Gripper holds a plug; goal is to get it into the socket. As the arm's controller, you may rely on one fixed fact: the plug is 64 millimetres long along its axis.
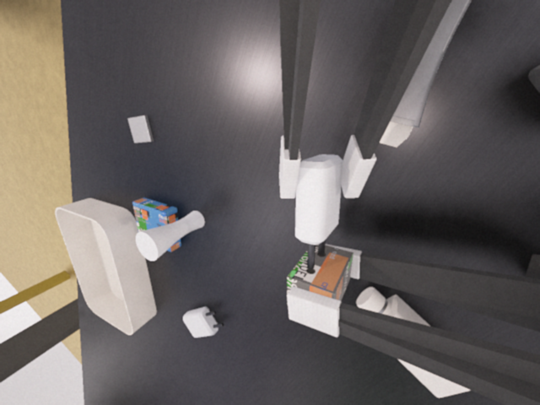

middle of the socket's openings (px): (316, 262)
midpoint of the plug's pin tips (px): (316, 260)
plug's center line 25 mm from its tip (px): (318, 223)
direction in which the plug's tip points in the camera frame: [0.01, 0.95, 0.31]
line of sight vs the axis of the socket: 53°
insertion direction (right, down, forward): [0.03, 0.91, 0.41]
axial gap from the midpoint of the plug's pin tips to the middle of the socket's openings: 1.5 mm
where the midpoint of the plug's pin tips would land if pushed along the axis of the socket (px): (316, 262)
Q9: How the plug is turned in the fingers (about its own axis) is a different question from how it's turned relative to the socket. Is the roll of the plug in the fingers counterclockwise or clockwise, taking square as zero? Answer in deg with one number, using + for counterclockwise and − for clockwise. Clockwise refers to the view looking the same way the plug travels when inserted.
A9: -32
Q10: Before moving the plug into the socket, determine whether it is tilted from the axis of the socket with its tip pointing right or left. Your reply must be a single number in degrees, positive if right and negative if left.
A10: 0
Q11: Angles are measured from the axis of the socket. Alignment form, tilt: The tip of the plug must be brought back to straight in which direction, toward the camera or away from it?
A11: The tip must be brought back 6° away from the camera.
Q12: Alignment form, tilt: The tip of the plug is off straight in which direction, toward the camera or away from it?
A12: The tip is off straight by 6° toward the camera.
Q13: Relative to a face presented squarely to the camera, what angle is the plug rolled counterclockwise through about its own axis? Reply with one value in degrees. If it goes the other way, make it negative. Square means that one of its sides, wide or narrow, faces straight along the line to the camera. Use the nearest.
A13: -19
